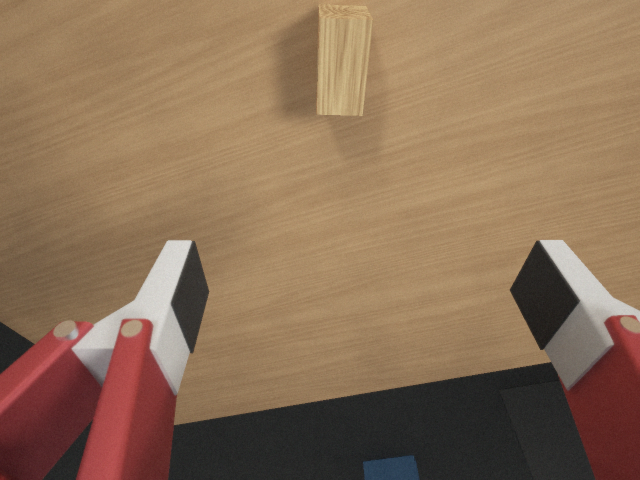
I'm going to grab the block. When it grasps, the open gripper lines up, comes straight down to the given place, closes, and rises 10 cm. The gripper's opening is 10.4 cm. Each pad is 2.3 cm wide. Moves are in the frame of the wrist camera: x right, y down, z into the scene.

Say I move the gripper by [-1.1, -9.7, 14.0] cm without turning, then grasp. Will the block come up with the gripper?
No

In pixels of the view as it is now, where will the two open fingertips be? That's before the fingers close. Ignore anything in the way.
[249, 114] and [398, 115]

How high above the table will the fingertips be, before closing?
1.0 cm

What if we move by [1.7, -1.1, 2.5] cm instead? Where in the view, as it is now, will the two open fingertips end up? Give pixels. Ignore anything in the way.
[267, 234] and [531, 233]

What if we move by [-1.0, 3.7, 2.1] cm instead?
[195, 359] and [466, 357]

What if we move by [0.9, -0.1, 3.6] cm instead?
[251, 258] and [497, 257]

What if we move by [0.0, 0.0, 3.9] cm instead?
[231, 260] and [473, 260]
